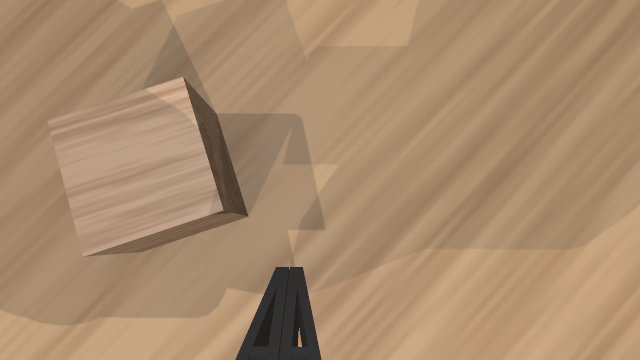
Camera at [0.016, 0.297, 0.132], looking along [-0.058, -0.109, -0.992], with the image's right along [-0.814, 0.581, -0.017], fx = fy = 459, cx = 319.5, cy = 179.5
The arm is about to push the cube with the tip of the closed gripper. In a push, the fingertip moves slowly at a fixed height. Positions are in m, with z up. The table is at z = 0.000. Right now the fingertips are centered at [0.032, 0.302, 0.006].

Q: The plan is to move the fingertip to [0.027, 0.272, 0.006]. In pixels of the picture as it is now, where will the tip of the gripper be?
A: [240, 184]

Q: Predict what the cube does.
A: It slides, and turns counterclockwise by about 20° (seen from above).

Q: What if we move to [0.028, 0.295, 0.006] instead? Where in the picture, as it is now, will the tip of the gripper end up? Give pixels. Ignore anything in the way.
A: [285, 255]

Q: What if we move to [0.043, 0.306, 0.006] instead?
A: [264, 321]
